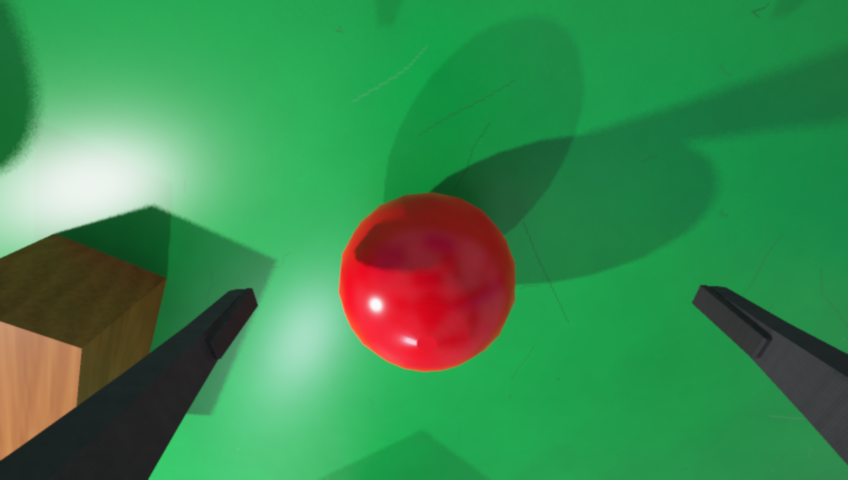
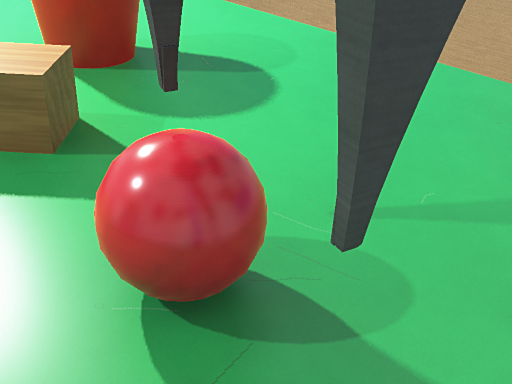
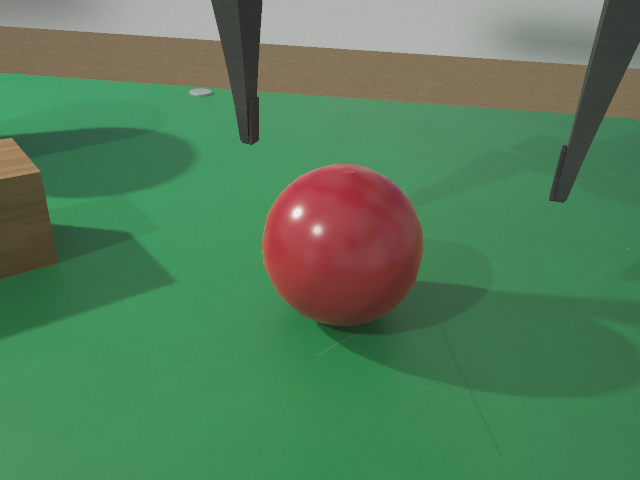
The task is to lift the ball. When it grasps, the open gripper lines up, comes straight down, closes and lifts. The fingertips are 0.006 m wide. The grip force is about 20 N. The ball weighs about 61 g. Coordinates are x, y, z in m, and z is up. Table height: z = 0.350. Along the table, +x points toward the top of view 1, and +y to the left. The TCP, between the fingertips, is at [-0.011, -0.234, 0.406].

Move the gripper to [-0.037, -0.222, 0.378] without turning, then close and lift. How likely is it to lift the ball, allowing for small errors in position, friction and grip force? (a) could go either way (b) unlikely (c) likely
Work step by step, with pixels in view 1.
Open fingertips: [275, 306] and [575, 304]
Their height above the table: 0.028 m
Way in: clear.
The fingers overlap it by 0.028 m from their tips.
Width at the pads: 0.054 m
Once gripped, the pads press on it about 20° from head-on.
Weight: about 61 g
Center of mass: [427, 278], 0.012 m horizontally from the middle of where it's gripped
The pads can hold that.
Answer: c

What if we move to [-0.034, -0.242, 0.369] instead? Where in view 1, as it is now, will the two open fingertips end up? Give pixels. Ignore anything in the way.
[334, 283] and [619, 281]

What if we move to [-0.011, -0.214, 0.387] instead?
[215, 256] and [577, 253]

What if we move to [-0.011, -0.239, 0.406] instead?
[274, 296] and [713, 293]

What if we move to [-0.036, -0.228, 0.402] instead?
[262, 356] and [629, 355]
